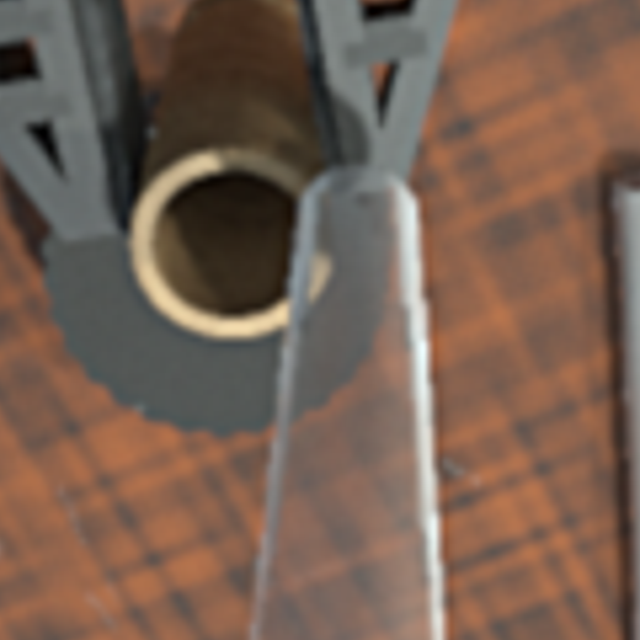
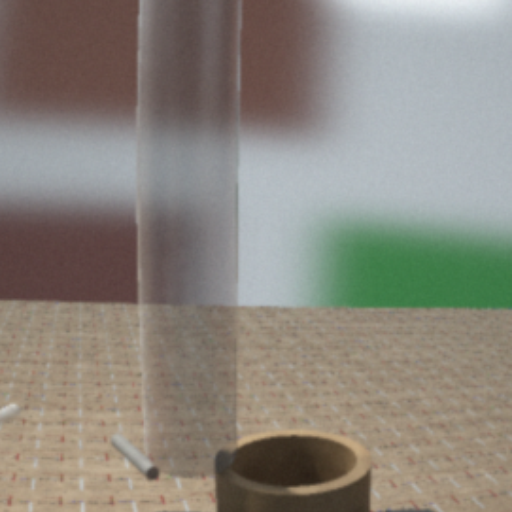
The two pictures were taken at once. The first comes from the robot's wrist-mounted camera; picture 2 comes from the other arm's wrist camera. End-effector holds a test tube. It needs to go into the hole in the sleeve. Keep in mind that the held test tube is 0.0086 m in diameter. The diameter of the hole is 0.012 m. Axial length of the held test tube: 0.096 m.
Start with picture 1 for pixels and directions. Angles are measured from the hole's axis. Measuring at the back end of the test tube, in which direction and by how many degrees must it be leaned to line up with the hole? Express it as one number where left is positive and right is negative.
-2.4°

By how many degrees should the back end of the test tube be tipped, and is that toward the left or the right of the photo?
2.4°, toward the right.

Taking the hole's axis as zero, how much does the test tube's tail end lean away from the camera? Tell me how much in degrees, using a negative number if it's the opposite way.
-1.8

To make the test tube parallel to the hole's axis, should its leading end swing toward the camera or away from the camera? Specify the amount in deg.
toward, 1.8°

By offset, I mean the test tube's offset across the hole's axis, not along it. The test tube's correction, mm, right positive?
-9.2 mm

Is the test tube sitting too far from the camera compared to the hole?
No

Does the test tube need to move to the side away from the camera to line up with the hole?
Yes

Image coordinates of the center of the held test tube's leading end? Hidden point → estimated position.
(357, 216)

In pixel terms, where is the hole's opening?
(232, 245)

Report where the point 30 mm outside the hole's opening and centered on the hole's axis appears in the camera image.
(217, 438)

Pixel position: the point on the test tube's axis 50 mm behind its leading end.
(349, 565)

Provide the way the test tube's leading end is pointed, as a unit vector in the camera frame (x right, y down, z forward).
[0.07, -0.28, 0.96]

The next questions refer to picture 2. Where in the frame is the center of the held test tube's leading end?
(191, 458)

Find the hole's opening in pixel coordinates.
(292, 458)

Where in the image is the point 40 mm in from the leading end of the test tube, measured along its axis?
(190, 11)

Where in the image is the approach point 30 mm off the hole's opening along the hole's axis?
(287, 129)

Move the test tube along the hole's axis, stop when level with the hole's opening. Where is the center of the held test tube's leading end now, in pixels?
(191, 461)

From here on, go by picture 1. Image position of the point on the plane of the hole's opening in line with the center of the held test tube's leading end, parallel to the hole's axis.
(357, 214)

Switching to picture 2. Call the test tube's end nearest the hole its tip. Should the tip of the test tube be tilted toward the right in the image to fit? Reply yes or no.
yes
